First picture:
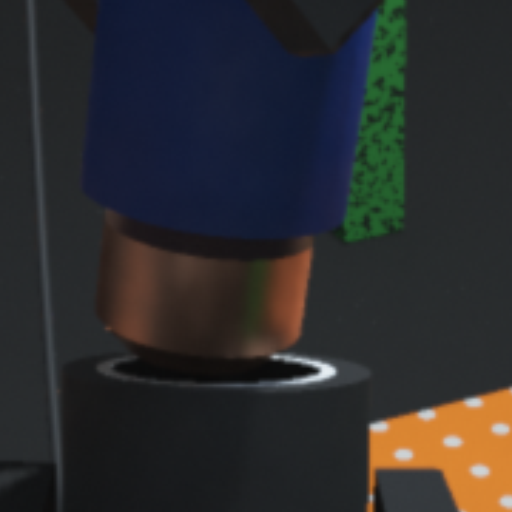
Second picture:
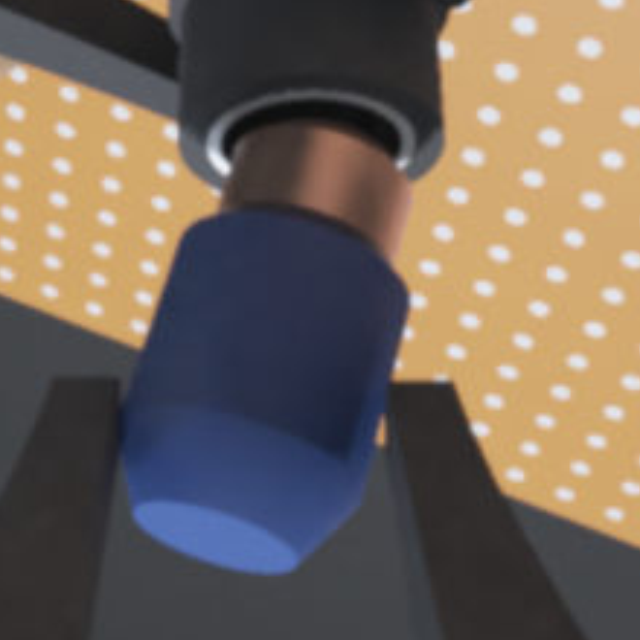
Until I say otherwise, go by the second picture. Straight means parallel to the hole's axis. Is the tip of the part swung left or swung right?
It's swung right.
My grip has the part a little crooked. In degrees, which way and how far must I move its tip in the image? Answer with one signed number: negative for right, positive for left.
15.5°
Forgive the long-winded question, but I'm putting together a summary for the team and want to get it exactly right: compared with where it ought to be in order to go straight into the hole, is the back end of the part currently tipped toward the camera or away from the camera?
Toward
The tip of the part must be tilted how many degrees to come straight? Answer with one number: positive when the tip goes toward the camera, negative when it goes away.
+1.6°
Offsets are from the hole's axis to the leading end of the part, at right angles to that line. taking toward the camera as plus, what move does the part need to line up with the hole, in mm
-1.2 mm
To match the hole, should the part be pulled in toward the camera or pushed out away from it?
Pushed out
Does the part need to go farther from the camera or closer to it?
Farther from the camera, by 1.2 mm.
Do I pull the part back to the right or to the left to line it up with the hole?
left
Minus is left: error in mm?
1.9 mm
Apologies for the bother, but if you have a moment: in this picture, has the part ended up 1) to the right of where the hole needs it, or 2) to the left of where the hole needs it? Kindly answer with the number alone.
1
